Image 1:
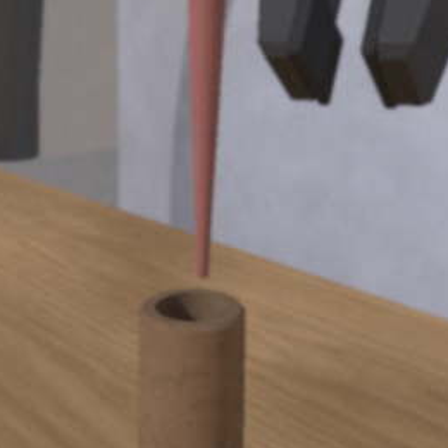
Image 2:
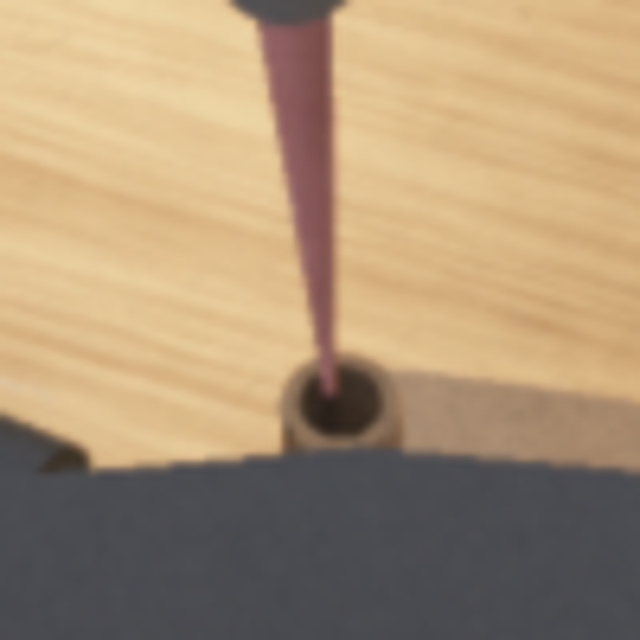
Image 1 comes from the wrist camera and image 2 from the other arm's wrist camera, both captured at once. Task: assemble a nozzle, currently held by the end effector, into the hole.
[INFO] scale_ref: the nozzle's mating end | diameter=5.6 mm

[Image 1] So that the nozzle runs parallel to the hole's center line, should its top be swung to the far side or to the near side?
far side

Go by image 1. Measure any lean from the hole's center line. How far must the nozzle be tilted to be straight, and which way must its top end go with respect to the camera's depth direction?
3 degrees, top end away from the camera

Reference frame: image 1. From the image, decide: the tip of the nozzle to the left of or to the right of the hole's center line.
right

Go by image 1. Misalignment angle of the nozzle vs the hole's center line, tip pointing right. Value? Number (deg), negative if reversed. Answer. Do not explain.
0
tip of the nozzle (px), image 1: (202, 276)
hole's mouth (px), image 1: (192, 306)
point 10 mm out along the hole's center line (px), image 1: (192, 206)
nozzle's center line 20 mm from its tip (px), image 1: (205, 73)
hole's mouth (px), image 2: (340, 402)
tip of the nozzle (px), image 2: (330, 388)
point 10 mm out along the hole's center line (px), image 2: (338, 339)
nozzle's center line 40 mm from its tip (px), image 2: (299, 70)
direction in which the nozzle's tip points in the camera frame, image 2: [0.04, 0.59, 0.80]
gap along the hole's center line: 0.30 cm
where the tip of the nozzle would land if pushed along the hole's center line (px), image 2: (330, 407)
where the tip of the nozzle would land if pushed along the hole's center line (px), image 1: (202, 306)
